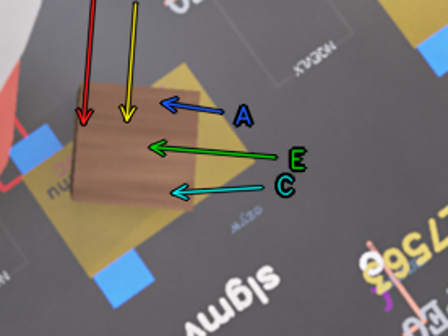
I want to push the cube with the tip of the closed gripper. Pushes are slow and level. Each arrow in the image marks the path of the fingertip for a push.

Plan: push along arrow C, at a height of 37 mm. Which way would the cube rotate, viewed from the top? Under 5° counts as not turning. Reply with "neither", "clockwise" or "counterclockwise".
clockwise
